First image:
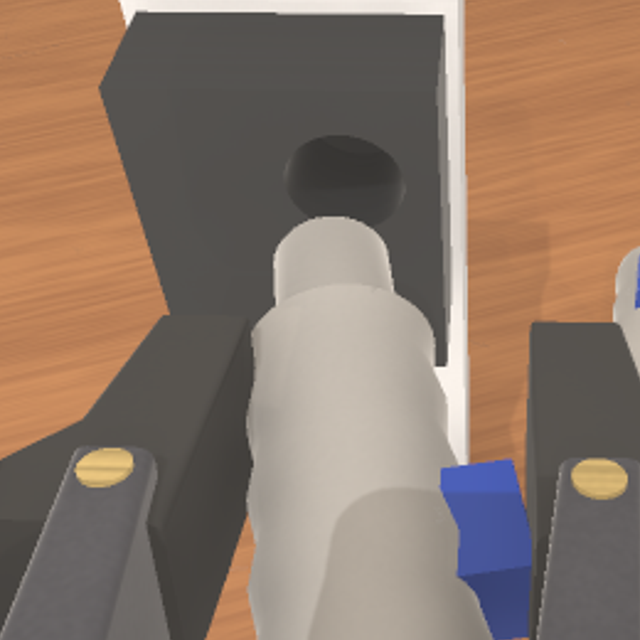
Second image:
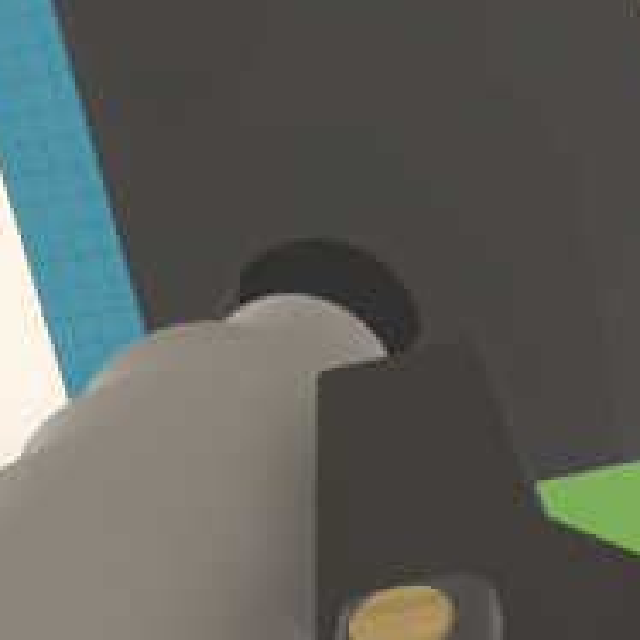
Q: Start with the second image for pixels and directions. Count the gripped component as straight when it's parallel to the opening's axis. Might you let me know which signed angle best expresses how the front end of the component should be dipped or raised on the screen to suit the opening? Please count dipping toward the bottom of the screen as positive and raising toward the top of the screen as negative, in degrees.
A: +6°

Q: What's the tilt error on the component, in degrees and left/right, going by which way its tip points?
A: 10° right

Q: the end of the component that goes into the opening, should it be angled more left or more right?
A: left

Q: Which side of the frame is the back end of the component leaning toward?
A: Left
